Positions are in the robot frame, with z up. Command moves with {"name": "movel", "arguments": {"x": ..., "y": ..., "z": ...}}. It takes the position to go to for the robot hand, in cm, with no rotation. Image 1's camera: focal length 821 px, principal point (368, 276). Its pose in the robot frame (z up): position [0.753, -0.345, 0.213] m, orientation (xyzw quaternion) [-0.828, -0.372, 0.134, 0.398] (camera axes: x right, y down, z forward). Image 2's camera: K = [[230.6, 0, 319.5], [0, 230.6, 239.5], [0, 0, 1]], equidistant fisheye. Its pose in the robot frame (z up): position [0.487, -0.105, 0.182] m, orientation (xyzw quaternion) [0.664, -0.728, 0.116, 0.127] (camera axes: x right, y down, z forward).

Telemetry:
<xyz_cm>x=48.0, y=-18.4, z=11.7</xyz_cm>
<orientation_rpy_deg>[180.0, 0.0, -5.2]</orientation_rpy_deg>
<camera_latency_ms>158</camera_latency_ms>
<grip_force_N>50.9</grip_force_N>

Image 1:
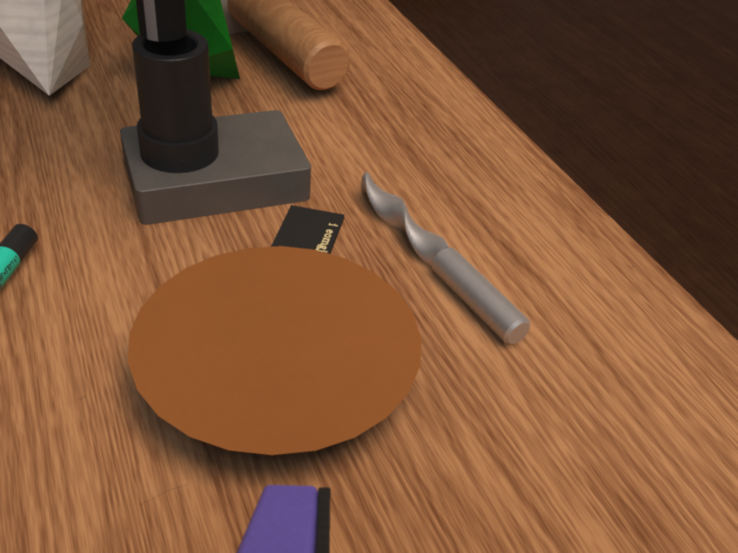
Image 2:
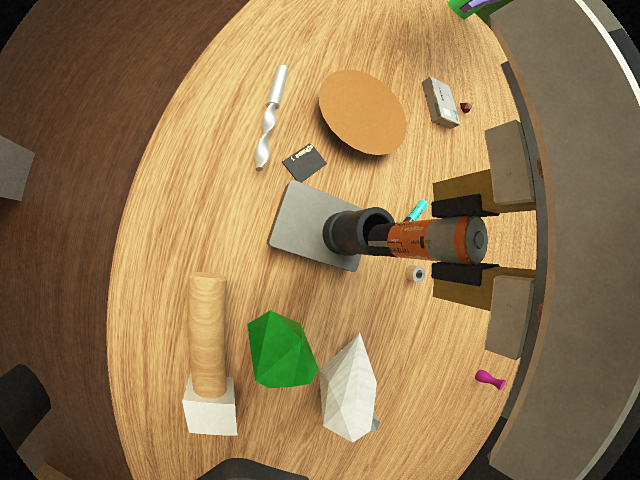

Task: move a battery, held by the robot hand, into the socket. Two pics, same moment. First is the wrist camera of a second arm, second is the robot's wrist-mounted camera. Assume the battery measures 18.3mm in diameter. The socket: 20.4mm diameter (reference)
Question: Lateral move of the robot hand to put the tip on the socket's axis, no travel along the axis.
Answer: {"name": "movel", "arguments": {"x": 48.5, "y": -18.4, "z": 11.7}}
